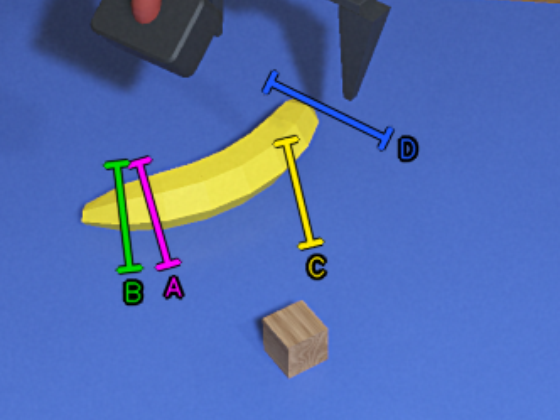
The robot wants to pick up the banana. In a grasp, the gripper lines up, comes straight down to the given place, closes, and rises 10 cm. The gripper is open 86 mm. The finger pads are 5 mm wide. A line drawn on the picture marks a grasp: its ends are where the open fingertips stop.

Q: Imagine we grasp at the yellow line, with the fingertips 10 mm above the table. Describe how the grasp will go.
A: A finger hits the banana on the way in.
